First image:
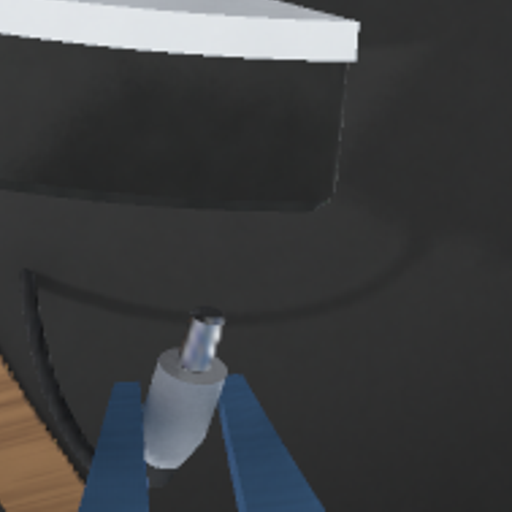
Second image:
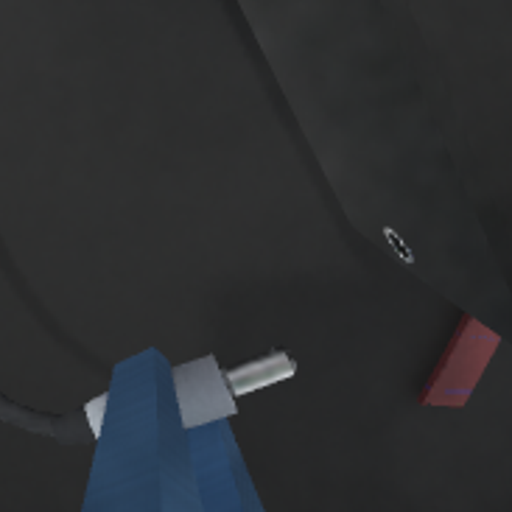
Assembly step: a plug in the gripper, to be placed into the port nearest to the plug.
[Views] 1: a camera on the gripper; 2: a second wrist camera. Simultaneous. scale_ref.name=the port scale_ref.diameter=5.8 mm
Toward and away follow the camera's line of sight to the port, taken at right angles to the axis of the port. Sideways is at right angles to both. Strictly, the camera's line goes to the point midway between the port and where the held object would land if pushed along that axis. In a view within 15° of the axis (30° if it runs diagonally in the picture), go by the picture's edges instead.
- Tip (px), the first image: (210, 312)
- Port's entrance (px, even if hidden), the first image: (218, 142)
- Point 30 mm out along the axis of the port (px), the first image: (201, 306)
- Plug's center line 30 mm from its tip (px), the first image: (165, 447)
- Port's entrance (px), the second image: (398, 245)
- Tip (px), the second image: (292, 358)
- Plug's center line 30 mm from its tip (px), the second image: (107, 419)
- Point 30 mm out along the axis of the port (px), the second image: (248, 339)
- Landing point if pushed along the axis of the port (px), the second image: (430, 268)
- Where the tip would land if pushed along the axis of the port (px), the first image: (226, 157)
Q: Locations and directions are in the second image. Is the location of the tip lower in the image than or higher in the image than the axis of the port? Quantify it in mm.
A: Lower, 6.7 mm
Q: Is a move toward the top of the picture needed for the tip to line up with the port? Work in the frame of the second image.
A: Yes
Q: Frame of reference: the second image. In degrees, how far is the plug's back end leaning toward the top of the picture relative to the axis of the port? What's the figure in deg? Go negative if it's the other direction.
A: 9.8
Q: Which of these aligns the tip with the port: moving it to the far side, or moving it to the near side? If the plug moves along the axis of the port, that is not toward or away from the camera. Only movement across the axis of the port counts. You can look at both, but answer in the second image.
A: Far side
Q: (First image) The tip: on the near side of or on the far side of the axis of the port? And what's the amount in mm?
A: Near side, 10.2 mm
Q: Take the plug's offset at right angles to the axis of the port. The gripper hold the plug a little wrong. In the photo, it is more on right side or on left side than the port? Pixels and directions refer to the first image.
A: Right side
